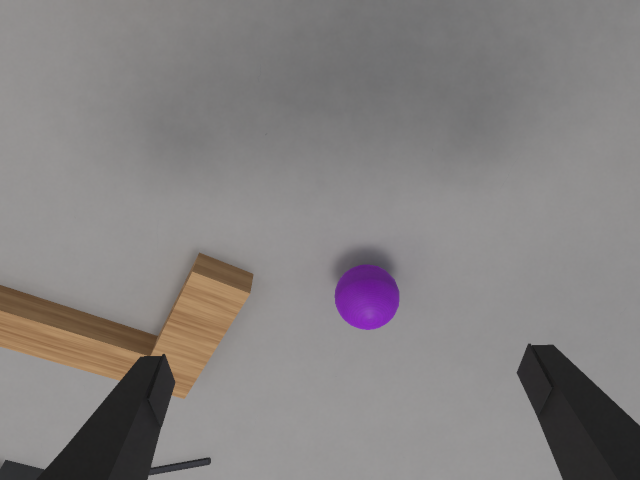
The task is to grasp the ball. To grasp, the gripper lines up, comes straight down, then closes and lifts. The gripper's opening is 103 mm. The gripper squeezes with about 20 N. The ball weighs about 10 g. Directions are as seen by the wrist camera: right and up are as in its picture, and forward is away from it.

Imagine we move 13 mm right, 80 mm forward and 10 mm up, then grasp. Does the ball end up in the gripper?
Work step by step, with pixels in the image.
Open fingertips: (257, 296) and (469, 290)
Their height above the table: 18 mm
Way in: clear.
The fingers overlap it by 14 mm from their tips.
Width at the pads: 31 mm
Once gripped, the pads press on it about 10° from head-on.
Weight: about 10 g
Center of mass: (366, 296), 5 mm horizontally from the middle of where it's gripped
The pads can hold that.
Answer: Yes

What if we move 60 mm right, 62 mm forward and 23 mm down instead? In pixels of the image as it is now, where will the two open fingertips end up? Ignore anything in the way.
(357, 378) and (591, 372)

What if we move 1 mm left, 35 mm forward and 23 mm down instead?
(201, 401) and (474, 393)

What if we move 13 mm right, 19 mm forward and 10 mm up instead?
(229, 320) and (534, 312)

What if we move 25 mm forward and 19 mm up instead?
(196, 292) and (487, 283)
